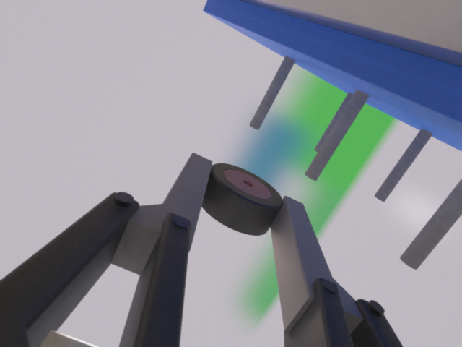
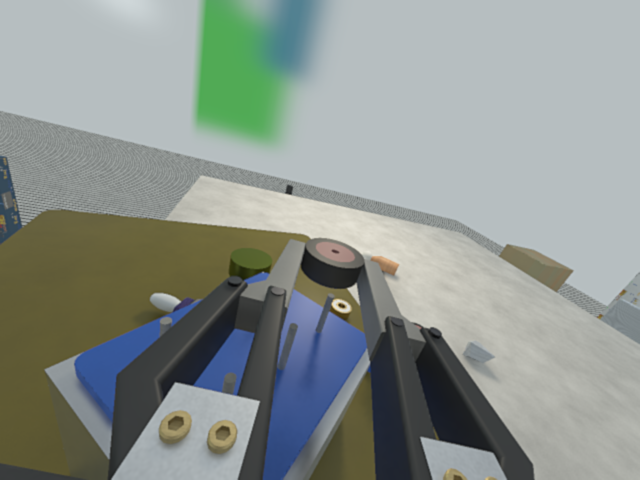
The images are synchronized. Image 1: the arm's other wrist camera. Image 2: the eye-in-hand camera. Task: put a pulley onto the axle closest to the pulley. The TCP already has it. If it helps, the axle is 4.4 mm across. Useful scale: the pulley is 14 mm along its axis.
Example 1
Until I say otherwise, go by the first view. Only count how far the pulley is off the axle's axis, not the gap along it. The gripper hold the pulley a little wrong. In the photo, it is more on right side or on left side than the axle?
Right side
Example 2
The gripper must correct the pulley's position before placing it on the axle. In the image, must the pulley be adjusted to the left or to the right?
To the left
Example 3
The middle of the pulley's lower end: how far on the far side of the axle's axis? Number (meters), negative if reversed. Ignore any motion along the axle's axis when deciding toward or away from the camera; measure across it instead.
-0.0069
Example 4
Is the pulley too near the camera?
Yes
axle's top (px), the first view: (253, 127)
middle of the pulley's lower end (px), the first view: (248, 183)
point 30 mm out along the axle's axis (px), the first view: (222, 187)
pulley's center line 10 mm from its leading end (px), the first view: (237, 203)
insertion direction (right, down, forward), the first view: [0.45, -0.84, -0.32]
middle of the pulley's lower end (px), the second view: (328, 272)
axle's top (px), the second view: (331, 295)
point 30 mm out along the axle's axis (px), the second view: (345, 255)
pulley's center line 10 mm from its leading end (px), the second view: (333, 257)
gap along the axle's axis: 0.0205 m
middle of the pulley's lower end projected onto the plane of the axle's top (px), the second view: (319, 300)
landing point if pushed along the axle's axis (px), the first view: (271, 140)
